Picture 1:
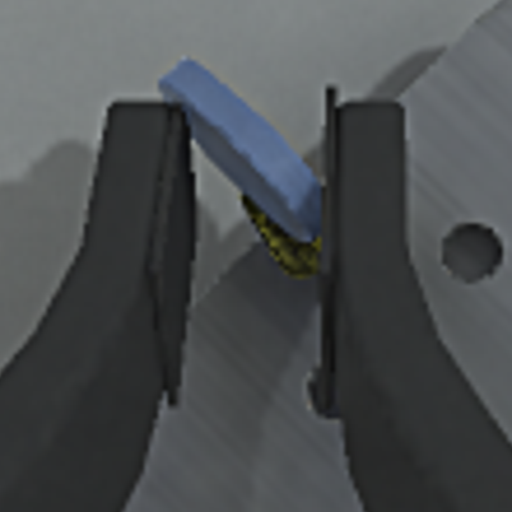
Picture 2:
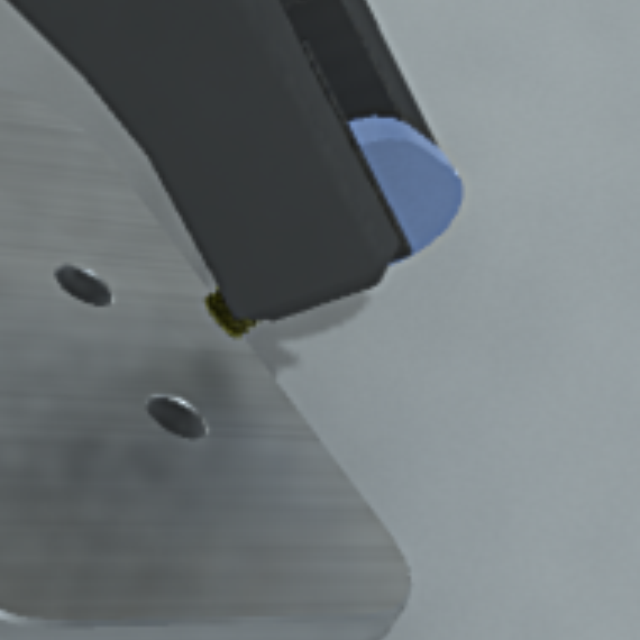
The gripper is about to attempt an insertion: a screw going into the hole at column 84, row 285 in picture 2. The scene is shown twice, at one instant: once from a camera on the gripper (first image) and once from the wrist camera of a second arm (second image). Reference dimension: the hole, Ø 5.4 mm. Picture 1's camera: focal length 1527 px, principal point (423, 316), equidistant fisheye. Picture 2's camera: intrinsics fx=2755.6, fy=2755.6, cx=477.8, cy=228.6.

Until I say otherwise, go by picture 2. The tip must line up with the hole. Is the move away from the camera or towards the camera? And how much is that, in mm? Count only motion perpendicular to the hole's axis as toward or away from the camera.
2 mm towards

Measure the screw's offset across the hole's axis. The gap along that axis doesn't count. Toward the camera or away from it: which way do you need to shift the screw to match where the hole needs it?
Toward

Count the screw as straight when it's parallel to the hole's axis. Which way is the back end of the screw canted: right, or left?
It's canted right.

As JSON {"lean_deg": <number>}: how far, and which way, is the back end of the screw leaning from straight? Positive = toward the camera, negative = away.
{"lean_deg": -9}

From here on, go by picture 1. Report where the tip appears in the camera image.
(304, 255)

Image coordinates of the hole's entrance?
(335, 389)

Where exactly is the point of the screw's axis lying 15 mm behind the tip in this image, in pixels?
(254, 167)

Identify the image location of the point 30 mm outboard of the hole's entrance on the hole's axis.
(287, 358)

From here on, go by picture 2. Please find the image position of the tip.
(221, 318)

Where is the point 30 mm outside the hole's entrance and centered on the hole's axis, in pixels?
(240, 4)

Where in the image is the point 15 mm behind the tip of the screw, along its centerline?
(349, 212)

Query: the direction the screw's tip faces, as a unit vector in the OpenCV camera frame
[-0.76, 0.62, 0.18]

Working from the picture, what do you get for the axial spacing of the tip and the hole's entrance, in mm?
2

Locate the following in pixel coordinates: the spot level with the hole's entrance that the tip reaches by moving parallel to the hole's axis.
(209, 340)

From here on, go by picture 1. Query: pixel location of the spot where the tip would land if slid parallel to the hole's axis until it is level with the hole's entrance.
(308, 259)

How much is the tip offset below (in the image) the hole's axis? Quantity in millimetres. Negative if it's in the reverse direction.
-12

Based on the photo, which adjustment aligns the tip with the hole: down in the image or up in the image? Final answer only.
down
